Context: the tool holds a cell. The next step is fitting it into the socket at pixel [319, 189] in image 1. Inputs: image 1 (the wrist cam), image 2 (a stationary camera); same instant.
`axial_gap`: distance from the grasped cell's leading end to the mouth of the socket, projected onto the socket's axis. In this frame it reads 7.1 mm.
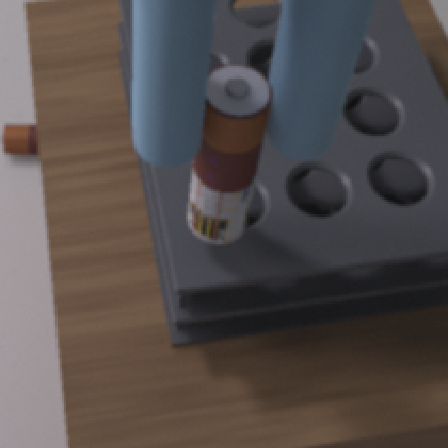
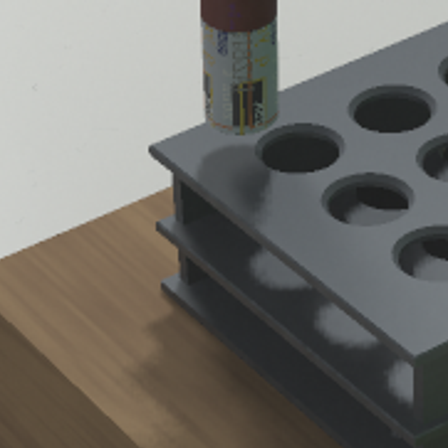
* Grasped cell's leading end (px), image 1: (217, 218)
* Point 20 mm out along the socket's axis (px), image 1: (332, 146)
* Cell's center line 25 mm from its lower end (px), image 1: (226, 160)
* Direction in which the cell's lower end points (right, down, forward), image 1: [-0.01, 0.65, 0.76]
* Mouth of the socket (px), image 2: (367, 199)
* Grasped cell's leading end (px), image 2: (241, 115)
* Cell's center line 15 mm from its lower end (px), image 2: (239, 47)
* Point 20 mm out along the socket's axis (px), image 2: (366, 107)
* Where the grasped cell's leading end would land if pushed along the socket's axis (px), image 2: (243, 147)
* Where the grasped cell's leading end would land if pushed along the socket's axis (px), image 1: (215, 232)
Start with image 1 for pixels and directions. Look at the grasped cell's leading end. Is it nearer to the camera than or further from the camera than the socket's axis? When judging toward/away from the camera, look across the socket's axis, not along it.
Nearer
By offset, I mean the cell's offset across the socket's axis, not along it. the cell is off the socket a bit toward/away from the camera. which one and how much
toward, 20.0 mm
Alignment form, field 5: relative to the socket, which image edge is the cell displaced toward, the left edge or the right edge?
Left edge
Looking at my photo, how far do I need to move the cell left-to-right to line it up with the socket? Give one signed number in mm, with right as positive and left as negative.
+23.0 mm
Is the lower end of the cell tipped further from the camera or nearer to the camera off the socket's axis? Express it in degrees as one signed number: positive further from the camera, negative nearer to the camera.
-1
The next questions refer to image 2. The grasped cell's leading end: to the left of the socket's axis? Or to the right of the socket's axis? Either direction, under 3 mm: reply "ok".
Left
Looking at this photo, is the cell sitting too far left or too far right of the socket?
It's sitting too far left.
